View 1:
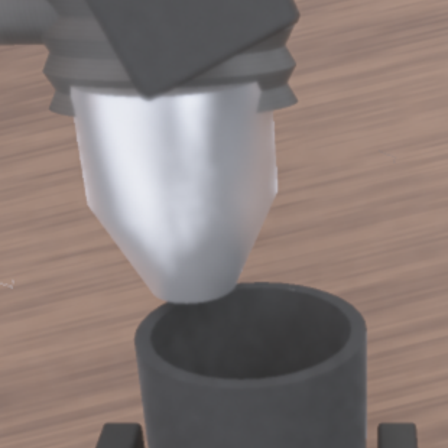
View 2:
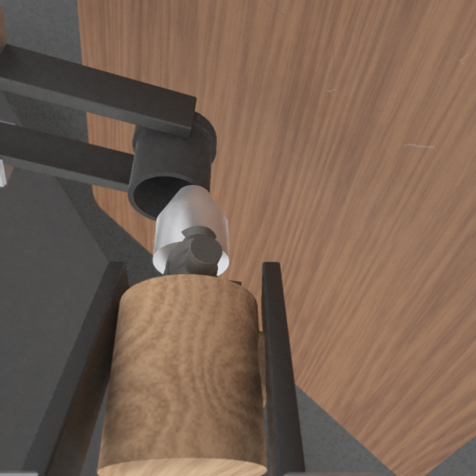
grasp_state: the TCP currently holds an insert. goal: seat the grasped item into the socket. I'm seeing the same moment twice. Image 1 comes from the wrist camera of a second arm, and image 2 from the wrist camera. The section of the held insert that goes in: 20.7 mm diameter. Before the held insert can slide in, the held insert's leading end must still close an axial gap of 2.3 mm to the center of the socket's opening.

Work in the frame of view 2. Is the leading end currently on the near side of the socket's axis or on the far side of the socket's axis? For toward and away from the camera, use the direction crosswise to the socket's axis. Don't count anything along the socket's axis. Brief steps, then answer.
View 2: leading end at [193, 195], socket at [168, 199]
View 1: leading end at [193, 286], socket at [251, 329]
Let g be the gap along the axis, d the offset away from view 2's camera, and s the offset to the right in view 2
s ≈ 7.4 mm
In view 2 it looks -2.2 mm out along the axis: 0.78 g + 0.62 d - 0.02 s = -2.2
In view 1 it looks -6.3 mm across the axis (right is positive): 1.0 d - 0.01 s = -6.3
Solving: g = 2.3 mm, d = -6.2 mm
So: Near side
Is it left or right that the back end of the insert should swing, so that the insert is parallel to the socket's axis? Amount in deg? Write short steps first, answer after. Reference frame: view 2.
Leading end at [193, 195]
50 mm back along its center line: [187, 354]
If it were straight, that would be at [181, 355]
The difference has a component of 6.3 px right
At about 4.15 px/mm, that's 6.3 / 4.15 = 1.5 mm
Its back end leans asin(1.5 / 50) = 2° that way, so its leading end points left
So: Left, 2 degrees
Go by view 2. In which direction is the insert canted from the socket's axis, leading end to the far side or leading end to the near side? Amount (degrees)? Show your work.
If it were straight, the insert would be seen about 51° from end-on
It's seen about 50° from end-on
Its back end leans 51 - 50 = 1° to the near side, so its leading end points to the far side
So: Far side, 1 degree
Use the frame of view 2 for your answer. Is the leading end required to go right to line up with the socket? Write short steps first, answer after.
Leading end at [193, 195], socket at [168, 199]
Gap along the axis ≈ 2.3 mm
Pushed straight in, it lands at [194, 189]
Its miss has a component of 24.1 px right
Scale that way ≈ 3.25 px/mm
Offset = 24.1 / 3.25 = 7.4 mm
So: No
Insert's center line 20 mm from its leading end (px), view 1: [174, 111]
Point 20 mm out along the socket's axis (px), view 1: [240, 153]
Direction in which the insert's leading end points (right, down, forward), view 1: [0.02, 0.87, 0.48]
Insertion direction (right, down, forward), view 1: [0.00, 0.86, 0.51]
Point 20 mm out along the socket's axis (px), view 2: [162, 253]
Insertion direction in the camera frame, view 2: [0.00, -0.83, 0.56]
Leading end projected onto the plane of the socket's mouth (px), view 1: [195, 304]
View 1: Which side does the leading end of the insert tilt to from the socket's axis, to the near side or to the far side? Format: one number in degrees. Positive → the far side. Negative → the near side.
-2
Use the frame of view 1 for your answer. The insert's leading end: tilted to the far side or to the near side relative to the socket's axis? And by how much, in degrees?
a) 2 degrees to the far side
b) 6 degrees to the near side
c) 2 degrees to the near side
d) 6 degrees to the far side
c
